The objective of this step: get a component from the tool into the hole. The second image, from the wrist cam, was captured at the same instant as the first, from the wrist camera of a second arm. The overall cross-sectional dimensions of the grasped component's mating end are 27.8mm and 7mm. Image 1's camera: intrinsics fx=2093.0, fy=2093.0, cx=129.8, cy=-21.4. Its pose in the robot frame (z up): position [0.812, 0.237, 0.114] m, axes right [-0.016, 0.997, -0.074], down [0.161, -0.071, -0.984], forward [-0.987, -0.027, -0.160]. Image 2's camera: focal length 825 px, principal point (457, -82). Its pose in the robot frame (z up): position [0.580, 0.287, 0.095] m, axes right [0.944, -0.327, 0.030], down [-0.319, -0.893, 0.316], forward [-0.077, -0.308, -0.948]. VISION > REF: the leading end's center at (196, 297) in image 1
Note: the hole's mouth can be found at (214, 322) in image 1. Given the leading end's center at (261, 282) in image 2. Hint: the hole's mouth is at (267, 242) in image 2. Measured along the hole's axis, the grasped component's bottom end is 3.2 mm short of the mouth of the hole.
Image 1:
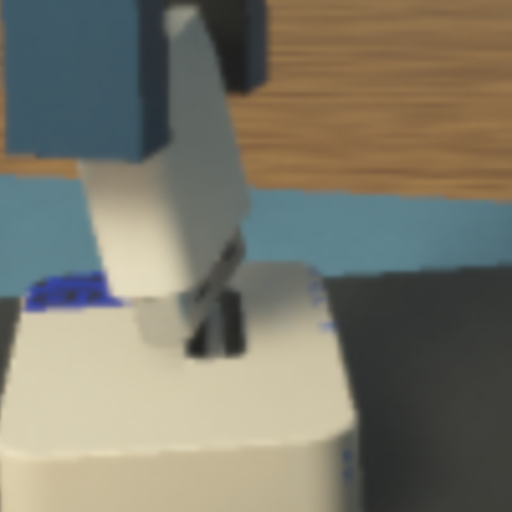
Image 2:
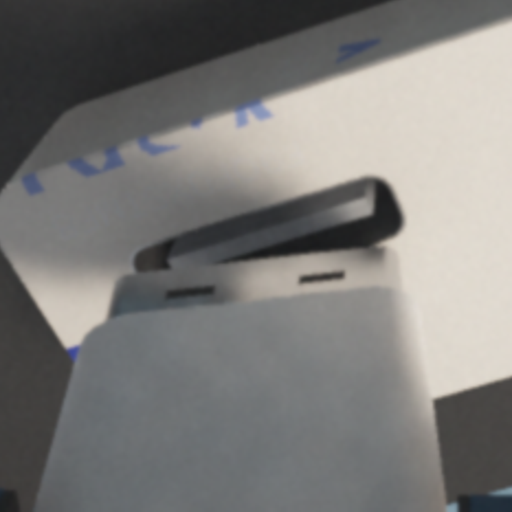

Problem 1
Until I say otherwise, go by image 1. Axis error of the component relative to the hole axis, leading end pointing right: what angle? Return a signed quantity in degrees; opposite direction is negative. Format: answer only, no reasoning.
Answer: 10

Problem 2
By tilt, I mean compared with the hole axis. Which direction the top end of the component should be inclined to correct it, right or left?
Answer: It should be inclined to the right.

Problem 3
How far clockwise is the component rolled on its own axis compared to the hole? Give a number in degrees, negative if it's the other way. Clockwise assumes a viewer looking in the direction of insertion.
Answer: 20

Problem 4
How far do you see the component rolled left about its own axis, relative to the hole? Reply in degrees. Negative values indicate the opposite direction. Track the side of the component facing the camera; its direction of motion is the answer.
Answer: 20

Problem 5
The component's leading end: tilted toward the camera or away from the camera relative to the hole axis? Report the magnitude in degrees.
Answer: away, 4°

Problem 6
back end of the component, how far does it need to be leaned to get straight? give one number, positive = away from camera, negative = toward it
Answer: +4°

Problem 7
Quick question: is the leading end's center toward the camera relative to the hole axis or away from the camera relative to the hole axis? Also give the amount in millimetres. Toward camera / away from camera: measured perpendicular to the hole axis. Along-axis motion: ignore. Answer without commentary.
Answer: away, 0.9 mm

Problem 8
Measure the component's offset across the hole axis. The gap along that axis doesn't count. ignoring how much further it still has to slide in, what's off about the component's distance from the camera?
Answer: it's too far
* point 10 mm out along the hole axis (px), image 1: (209, 249)
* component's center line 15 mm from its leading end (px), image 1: (170, 193)
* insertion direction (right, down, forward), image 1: [0.07, 0.98, 0.16]
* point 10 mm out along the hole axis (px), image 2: (247, 316)
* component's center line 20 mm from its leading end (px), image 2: (248, 491)
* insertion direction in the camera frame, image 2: [-0.03, -0.32, 0.95]
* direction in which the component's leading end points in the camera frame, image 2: [-0.16, -0.43, 0.89]
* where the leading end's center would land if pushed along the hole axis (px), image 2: (267, 260)
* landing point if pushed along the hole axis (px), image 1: (198, 320)

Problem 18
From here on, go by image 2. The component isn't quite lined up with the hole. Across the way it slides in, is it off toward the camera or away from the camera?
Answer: away
